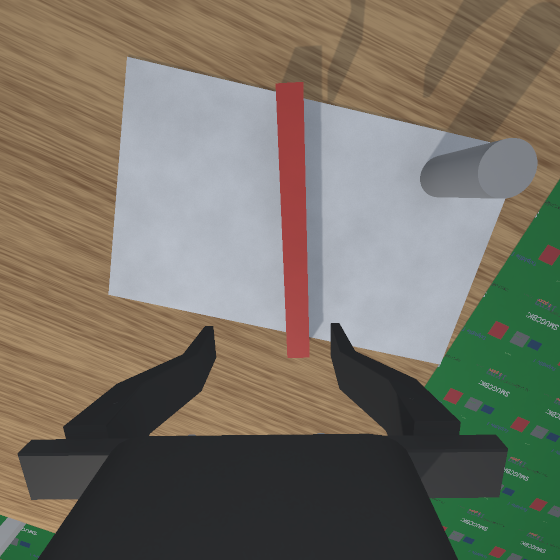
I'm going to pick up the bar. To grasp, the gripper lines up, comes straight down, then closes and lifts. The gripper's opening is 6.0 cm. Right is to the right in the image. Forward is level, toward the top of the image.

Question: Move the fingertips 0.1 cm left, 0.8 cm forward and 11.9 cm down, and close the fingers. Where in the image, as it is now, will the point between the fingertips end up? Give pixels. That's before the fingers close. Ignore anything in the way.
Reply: [278, 271]

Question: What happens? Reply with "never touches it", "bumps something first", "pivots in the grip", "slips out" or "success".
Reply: success
